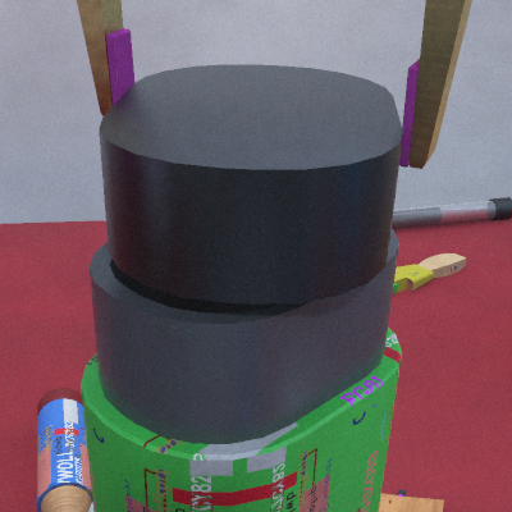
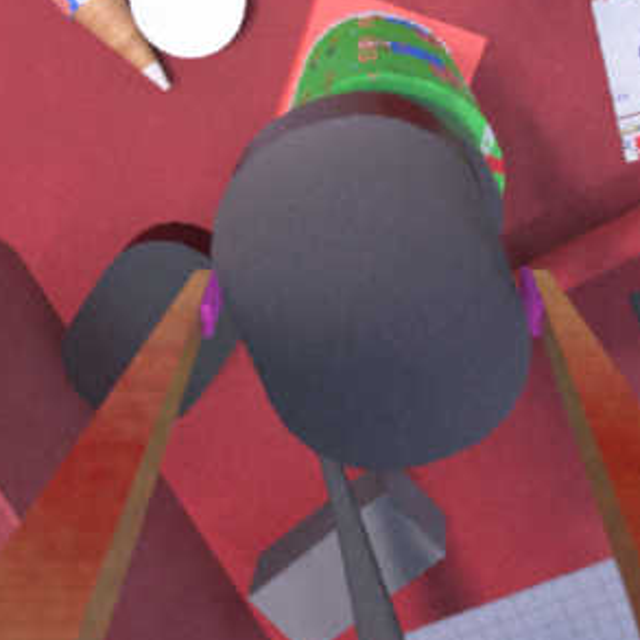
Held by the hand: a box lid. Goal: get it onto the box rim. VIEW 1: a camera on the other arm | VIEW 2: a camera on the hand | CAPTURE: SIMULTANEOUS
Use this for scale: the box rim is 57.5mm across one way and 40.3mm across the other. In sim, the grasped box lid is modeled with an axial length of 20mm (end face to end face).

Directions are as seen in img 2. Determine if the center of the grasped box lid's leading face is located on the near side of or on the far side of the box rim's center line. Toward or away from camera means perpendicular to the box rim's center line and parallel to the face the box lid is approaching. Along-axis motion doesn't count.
near side

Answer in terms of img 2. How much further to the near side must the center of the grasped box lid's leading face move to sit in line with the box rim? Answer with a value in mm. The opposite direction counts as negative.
-2.7

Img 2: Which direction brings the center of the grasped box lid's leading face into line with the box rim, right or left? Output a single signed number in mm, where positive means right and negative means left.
0.6

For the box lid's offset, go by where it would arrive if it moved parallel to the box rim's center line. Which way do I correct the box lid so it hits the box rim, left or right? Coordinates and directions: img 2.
right

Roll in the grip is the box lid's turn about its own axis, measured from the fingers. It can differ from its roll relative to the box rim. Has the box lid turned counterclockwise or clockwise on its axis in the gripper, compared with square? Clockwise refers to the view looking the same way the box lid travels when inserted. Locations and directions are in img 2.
counterclockwise

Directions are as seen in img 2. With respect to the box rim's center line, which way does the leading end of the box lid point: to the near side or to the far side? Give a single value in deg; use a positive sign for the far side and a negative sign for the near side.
0

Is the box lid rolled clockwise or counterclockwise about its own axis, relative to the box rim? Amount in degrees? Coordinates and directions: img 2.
39 deg counterclockwise

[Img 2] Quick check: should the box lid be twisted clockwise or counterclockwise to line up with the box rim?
clockwise
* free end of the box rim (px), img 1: (250, 247)
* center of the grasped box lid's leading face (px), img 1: (254, 220)
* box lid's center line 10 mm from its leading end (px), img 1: (255, 165)
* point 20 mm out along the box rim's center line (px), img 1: (254, 135)
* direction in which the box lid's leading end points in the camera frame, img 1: [-0.03, 0.85, 0.52]
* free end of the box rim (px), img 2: (376, 265)
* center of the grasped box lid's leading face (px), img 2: (372, 259)
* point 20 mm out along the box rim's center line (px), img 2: (378, 308)
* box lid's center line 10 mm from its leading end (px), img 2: (373, 280)
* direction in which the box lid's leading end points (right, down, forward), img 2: [-0.02, -0.29, 0.96]
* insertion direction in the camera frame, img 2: [-0.02, -0.29, 0.96]
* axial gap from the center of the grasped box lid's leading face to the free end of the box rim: 4.0 mm
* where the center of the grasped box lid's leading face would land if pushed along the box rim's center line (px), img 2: (372, 252)
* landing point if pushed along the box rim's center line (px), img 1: (253, 241)
